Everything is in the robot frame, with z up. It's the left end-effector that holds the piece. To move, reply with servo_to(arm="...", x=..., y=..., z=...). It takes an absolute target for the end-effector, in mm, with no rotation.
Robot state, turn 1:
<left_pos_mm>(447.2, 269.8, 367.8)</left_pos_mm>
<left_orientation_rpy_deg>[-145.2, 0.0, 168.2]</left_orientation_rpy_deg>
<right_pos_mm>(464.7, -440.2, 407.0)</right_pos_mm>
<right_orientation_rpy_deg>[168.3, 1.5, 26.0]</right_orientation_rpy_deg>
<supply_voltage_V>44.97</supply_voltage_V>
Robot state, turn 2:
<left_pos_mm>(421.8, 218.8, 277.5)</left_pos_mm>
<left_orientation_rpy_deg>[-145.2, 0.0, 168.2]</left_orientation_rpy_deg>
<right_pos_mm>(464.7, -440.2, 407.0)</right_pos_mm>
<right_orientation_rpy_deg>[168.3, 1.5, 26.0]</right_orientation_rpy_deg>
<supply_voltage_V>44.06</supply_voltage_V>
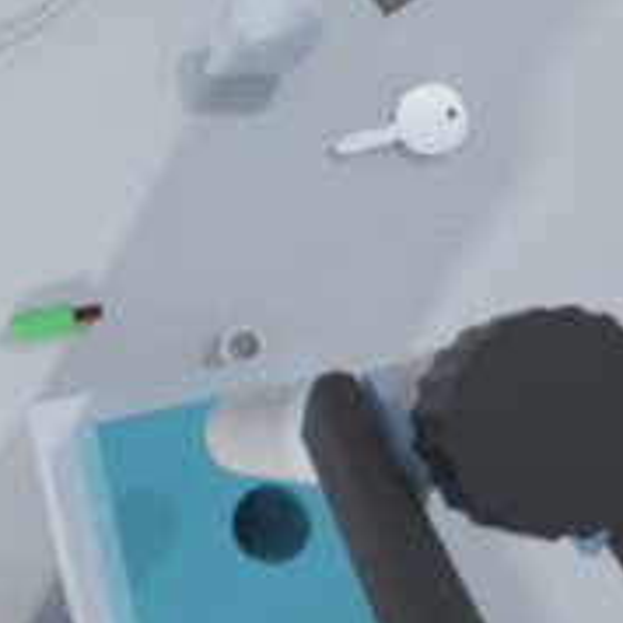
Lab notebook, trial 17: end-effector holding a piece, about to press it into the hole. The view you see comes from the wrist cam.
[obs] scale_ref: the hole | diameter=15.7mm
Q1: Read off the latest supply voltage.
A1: 44.06 V
